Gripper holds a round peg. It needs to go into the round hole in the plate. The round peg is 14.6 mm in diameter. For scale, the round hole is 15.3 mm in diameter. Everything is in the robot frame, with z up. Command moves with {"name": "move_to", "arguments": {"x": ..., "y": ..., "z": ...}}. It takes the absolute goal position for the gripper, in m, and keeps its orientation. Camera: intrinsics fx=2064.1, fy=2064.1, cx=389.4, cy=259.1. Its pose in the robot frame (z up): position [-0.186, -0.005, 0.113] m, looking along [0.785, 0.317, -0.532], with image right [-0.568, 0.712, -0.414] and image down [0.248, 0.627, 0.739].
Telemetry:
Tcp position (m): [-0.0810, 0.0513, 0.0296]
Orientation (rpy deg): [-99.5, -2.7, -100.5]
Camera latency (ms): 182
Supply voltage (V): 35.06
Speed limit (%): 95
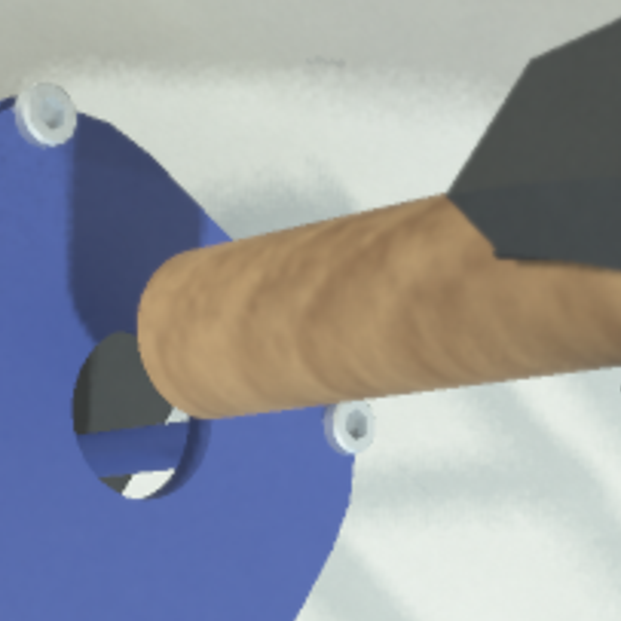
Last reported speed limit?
95%

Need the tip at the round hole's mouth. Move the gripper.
{"name": "move_to", "arguments": {"x": -0.0703, "y": 0.0536, "z": 0.0338}}
